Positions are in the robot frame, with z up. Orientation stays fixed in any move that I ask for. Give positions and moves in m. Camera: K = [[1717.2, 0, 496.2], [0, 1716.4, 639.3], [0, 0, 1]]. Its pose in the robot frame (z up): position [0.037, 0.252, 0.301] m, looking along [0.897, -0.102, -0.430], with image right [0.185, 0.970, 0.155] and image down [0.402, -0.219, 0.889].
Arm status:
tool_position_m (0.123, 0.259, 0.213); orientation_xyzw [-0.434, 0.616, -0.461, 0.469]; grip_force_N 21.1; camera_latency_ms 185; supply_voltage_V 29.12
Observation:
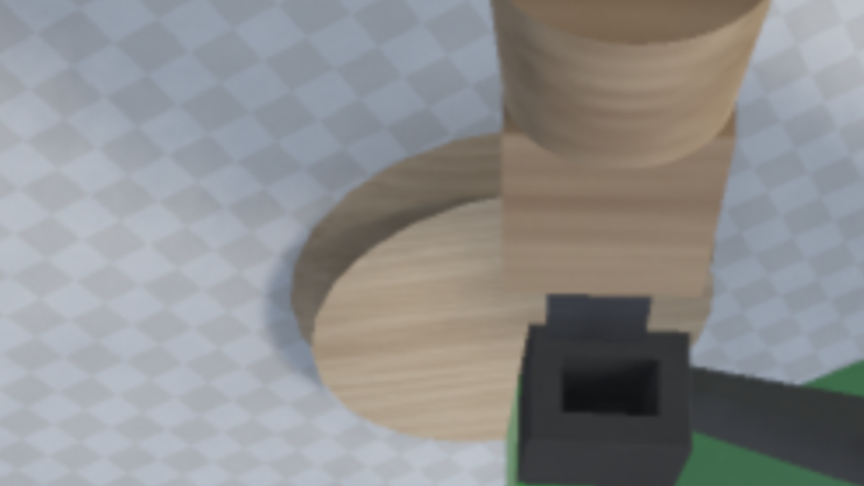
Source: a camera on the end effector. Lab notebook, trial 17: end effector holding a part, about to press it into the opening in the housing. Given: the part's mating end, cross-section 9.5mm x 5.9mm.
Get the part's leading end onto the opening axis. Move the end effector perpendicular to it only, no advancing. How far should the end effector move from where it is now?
(0.001, 0.002, 0.003)

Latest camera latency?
185 ms
